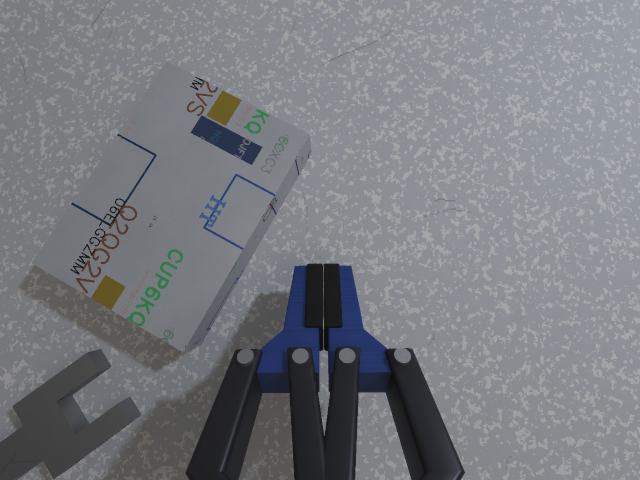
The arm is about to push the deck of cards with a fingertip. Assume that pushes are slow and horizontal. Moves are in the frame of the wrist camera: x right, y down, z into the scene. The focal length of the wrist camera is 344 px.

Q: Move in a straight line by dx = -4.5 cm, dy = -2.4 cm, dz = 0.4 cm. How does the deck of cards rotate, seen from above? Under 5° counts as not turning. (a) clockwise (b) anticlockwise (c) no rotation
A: c

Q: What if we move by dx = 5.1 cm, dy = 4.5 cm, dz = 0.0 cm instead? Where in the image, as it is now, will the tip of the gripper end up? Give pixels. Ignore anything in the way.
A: [461, 397]

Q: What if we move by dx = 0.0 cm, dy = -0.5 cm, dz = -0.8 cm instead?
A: [323, 265]

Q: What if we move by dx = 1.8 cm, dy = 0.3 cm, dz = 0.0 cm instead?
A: [370, 285]

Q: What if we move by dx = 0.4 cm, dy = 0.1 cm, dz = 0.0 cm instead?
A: [334, 278]
